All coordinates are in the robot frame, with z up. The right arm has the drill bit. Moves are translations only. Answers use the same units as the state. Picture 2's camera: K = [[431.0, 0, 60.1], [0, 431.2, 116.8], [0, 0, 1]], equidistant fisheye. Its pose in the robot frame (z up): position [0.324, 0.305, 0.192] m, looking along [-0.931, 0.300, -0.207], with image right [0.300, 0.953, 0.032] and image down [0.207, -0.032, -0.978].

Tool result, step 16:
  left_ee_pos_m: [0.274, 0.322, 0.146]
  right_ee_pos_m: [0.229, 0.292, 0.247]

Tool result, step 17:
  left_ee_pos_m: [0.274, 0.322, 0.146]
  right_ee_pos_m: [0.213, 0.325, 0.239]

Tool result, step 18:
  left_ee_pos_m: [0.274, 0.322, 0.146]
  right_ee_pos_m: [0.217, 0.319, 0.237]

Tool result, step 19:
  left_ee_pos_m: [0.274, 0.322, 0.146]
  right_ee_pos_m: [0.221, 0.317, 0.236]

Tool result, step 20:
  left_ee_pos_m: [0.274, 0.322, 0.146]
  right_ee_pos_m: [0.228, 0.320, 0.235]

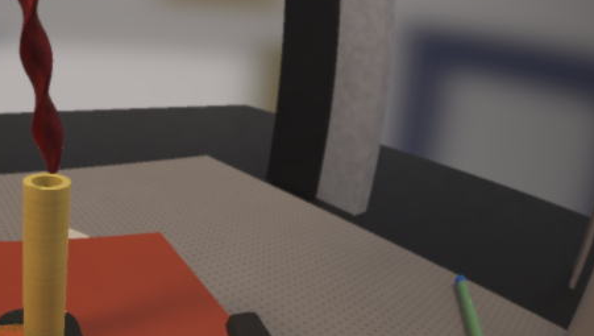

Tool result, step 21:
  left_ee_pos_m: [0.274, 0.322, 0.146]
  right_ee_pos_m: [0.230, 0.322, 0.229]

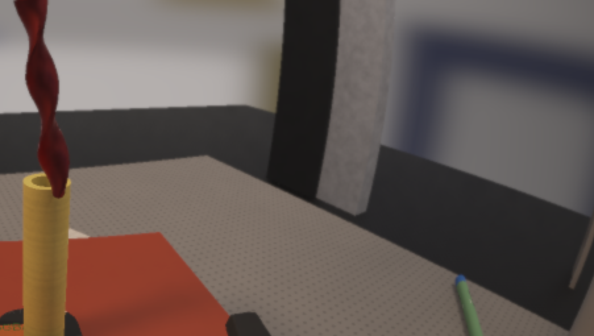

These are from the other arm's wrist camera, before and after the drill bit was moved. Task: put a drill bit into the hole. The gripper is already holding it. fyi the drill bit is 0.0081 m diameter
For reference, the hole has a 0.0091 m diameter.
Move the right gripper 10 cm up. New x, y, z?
[0.230, 0.322, 0.329]
